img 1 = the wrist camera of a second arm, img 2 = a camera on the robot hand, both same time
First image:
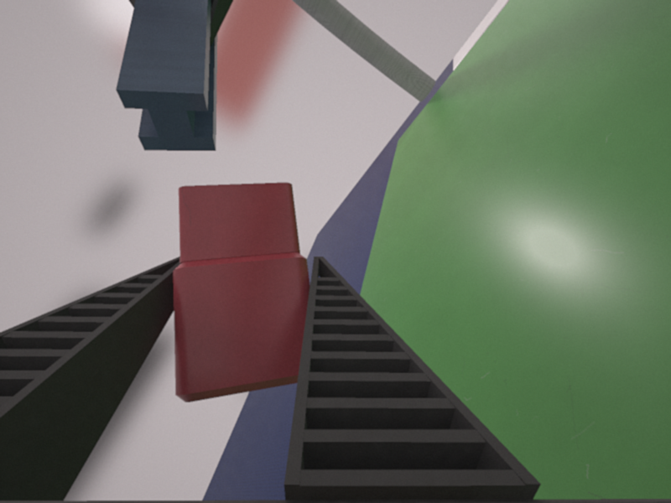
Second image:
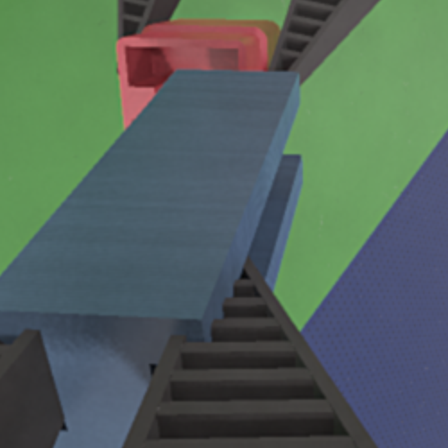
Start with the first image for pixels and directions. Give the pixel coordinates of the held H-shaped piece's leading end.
[172, 124]

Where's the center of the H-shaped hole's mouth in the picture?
[241, 206]

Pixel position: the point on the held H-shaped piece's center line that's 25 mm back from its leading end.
[177, 73]

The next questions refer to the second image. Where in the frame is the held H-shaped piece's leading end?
[242, 127]

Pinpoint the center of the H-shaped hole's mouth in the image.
[184, 104]

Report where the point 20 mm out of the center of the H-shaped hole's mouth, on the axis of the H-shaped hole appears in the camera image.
[159, 121]

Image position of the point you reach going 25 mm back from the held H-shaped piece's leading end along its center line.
[212, 188]

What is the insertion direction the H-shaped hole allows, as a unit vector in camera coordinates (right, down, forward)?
[0.03, -0.35, 0.94]

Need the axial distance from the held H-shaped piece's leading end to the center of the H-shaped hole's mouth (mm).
28.8

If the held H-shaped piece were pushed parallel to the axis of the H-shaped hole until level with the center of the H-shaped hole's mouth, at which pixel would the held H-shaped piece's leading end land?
[265, 102]

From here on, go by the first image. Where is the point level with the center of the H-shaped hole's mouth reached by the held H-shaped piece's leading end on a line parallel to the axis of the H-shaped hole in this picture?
[173, 208]

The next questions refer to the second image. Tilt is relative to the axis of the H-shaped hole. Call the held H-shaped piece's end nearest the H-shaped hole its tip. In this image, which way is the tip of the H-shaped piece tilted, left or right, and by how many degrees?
Right, 2 degrees

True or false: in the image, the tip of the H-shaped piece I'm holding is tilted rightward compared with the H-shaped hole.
True

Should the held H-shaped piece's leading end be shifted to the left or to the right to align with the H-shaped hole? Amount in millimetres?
19.0 mm left

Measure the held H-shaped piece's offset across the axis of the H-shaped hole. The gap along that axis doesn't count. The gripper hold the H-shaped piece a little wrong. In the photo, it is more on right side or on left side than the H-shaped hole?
Right side

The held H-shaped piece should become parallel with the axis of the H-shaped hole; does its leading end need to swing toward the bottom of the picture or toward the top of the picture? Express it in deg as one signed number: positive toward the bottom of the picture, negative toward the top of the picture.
12
